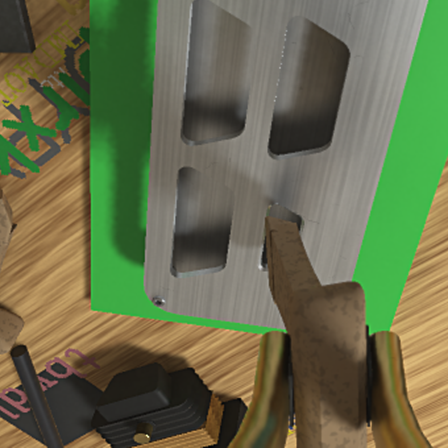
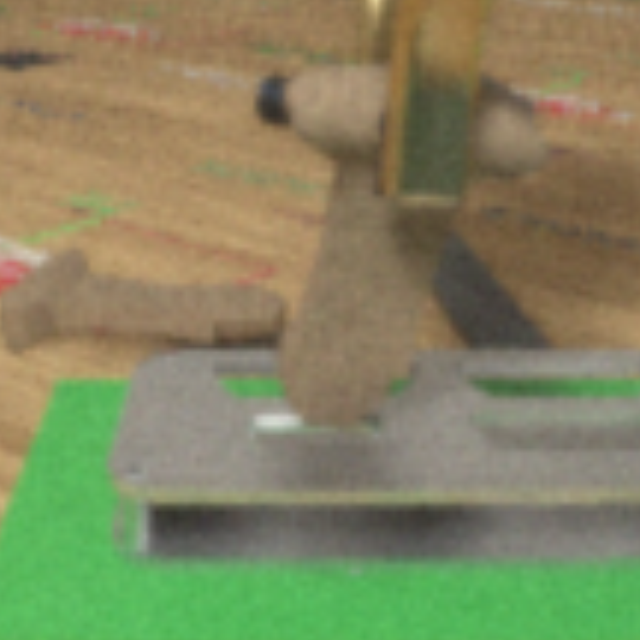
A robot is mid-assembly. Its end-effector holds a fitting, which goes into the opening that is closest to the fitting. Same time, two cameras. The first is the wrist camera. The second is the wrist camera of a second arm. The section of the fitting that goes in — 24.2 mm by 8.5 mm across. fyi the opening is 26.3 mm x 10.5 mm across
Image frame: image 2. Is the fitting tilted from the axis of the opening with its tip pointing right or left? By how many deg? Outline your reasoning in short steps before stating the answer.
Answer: Tip at [326, 419]
30 mm back along its center line: [365, 294]
If it were straight, that would be at [326, 274]
The difference has a component of 38.4 px right
At about 5.36 px/mm, that's 38.4 / 5.36 = 7.2 mm
Its rear end leans asin(7.2 / 30) = 14° that way, so its tip points left
So: 14° left
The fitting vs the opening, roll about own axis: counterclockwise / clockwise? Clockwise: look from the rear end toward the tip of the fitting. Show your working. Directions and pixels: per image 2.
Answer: Across its tip, its midline runs from [294, 416] to [357, 422]
Matched to the opening, that would run from [294, 413] to [358, 426]
So it's rolled about 11° counterclockwise
So: Counterclockwise
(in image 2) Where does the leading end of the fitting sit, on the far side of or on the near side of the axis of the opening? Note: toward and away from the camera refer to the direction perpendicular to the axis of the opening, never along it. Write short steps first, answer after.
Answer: Image 2: tip at [326, 419], opening at [315, 431]
Image 1: tip at [275, 237], opening at [281, 240]
Let g be the gap along the axis, d the offset away from image 2's camera, and s the offset to the right in image 2
s ≈ 2.2 mm
In image 2 it looks 2.3 mm out along the axis: 0.91 g + 0.42 d = 2.3
In image 1 it looks -1.8 mm across the axis (right is positive): -1.0 d + 0.05 s = -1.8
Solving: g = 1.6 mm, d = 1.9 mm
So: Far side
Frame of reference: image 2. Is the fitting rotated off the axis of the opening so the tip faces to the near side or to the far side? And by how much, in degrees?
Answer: 13° to the far side
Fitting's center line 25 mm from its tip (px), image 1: [291, 279]
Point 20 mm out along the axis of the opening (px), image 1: [275, 285]
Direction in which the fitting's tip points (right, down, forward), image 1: [-0.25, -0.29, 0.92]
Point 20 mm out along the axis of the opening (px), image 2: [315, 335]
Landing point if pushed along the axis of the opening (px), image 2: [326, 427]
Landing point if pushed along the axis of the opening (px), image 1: [276, 234]
